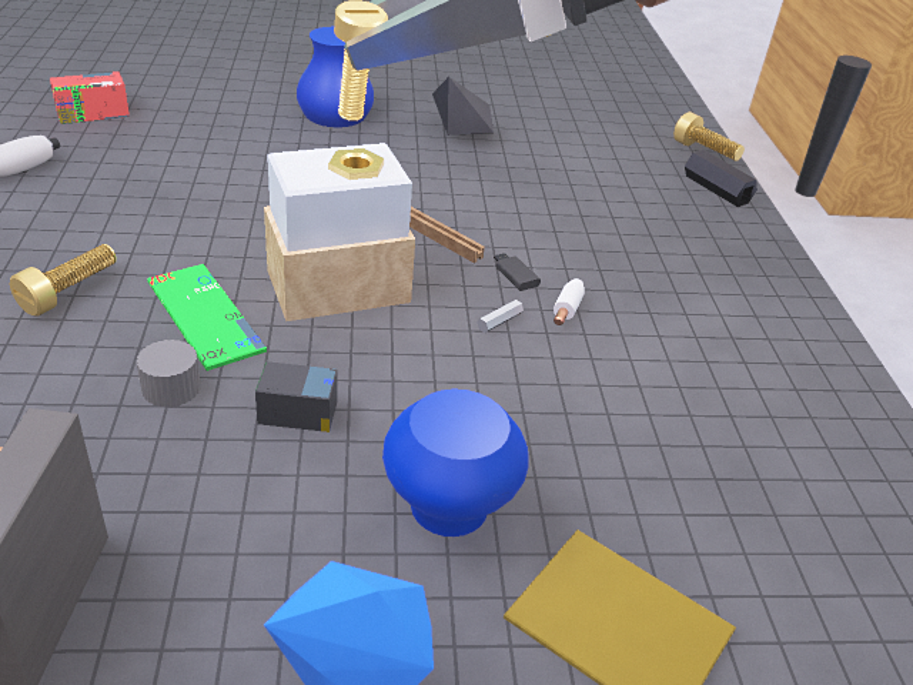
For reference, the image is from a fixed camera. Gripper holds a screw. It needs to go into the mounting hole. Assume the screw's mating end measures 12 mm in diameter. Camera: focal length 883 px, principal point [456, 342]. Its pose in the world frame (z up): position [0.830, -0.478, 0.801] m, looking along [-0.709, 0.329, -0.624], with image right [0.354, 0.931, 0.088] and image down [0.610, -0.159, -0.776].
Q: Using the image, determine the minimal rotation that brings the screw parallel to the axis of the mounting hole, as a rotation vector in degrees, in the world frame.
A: [3, -8, 0]
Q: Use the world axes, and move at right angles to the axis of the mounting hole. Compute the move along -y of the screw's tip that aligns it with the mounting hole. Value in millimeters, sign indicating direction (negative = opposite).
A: -3.2
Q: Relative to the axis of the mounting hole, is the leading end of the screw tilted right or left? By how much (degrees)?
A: Left, 4.9 degrees
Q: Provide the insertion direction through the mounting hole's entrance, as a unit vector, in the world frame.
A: [0.00, 0.00, -1.00]
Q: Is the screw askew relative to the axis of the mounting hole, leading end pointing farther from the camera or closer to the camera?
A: Farther
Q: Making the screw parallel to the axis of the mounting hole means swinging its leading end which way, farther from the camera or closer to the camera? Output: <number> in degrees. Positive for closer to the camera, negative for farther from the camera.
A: 7.1
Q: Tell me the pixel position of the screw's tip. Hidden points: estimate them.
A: [350, 114]
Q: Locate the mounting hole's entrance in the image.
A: [356, 160]
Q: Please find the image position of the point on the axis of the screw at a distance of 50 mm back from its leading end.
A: [361, 14]
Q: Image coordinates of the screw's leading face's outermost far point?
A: [350, 107]
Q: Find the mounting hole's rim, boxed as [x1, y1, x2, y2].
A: [343, 154, 370, 167]
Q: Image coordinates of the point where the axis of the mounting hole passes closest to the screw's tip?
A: [357, 114]
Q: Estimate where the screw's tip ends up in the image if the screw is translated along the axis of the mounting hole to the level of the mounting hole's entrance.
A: [350, 160]
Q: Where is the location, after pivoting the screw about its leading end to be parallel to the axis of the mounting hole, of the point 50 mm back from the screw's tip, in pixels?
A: [352, 7]
